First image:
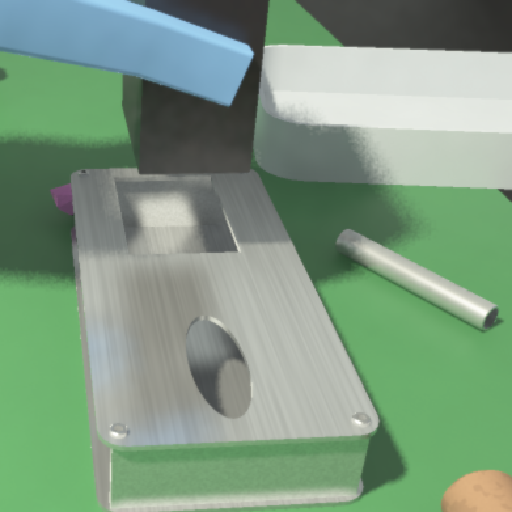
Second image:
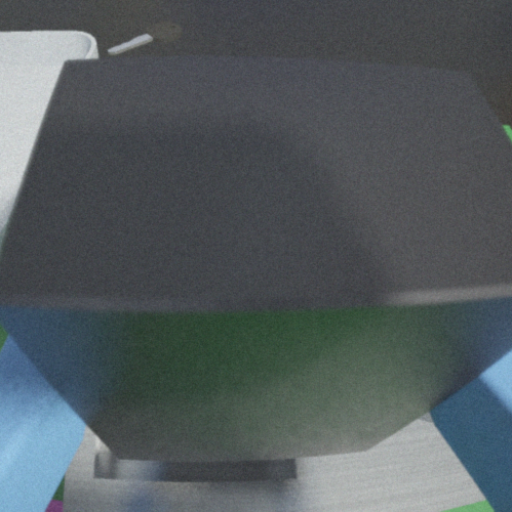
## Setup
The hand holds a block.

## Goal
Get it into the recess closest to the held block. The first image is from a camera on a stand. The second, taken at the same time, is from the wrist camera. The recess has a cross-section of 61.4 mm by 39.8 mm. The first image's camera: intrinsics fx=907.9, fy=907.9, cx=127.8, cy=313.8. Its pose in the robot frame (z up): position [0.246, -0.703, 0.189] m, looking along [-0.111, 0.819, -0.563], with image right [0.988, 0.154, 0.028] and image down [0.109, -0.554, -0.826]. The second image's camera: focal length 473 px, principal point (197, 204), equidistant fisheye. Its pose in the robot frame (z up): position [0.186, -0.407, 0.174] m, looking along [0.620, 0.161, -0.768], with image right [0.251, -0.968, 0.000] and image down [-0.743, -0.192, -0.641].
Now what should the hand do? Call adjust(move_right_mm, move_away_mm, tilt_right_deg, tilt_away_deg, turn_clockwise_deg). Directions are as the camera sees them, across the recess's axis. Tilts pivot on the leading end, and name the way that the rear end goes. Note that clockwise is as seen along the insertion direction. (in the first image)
adjust(-1.3, 11.5, 0, 0, 0)
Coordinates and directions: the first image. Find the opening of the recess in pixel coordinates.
(173, 212)
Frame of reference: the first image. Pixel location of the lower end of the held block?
(181, 138)
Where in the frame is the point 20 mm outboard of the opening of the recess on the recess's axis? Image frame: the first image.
(176, 163)
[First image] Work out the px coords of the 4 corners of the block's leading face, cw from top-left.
(124, 108), (216, 107), (247, 173), (140, 174)
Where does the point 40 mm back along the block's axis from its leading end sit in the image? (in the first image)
(188, 22)
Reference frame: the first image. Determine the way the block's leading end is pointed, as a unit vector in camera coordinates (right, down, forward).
[-0.03, 0.83, 0.56]
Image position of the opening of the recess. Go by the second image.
(195, 420)
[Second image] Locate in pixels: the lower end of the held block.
(242, 389)
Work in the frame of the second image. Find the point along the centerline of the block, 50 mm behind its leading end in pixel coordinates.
(269, 290)
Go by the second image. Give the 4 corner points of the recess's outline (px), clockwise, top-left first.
(102, 360), (287, 360), (297, 478), (92, 478)
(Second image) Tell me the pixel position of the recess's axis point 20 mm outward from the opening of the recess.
(194, 403)
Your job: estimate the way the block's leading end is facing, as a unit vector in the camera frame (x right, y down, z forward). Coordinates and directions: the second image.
[0.00, 0.64, 0.77]
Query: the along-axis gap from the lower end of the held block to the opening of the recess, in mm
35.0 mm
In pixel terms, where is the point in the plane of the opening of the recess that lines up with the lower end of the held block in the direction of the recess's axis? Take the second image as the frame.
(232, 422)
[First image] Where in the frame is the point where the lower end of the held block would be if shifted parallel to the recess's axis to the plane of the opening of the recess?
(175, 227)
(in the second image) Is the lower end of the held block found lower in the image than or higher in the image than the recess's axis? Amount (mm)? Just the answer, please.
lower, 0.7 mm
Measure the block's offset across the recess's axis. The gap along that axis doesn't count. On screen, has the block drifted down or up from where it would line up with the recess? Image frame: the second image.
Down
